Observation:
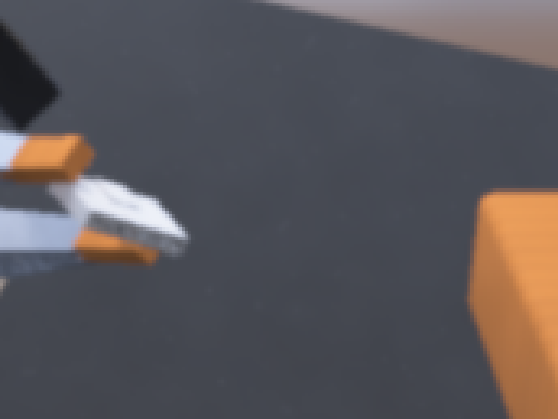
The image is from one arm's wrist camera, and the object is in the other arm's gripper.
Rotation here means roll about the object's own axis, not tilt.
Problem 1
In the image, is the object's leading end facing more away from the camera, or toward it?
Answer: Toward
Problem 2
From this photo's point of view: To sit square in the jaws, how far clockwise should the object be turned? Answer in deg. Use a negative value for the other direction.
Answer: 26
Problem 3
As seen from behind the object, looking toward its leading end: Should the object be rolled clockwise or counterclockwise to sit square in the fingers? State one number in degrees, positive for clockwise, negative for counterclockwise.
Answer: -26
